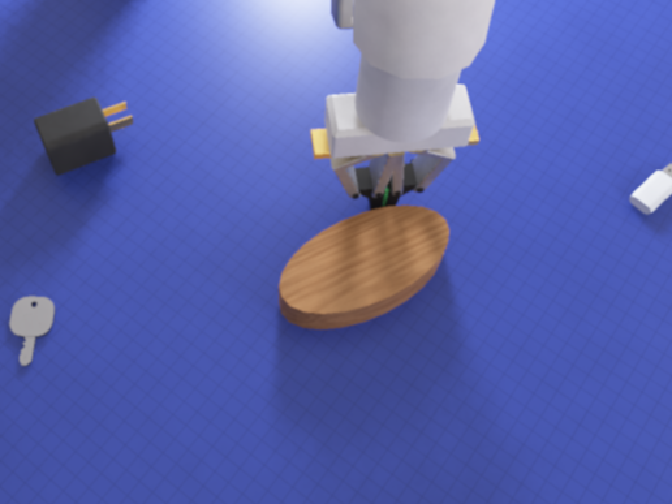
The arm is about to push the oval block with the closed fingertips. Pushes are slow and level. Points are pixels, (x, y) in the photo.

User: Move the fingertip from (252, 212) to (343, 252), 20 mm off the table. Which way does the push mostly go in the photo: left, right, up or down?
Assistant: right

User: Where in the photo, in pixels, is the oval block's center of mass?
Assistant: (363, 266)

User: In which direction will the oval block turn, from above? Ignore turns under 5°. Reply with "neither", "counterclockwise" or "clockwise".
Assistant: neither
